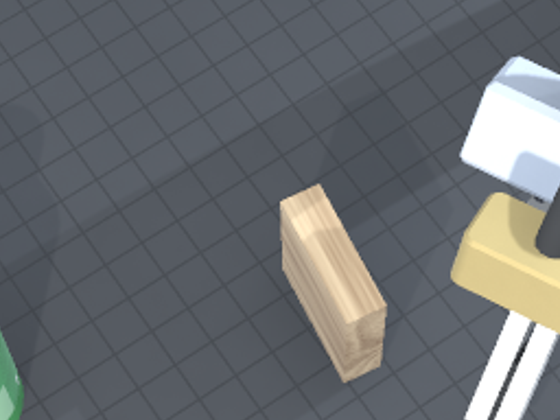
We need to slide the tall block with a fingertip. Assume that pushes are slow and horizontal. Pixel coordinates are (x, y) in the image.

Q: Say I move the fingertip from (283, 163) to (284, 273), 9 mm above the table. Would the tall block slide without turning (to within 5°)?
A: No

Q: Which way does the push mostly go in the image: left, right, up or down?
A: down
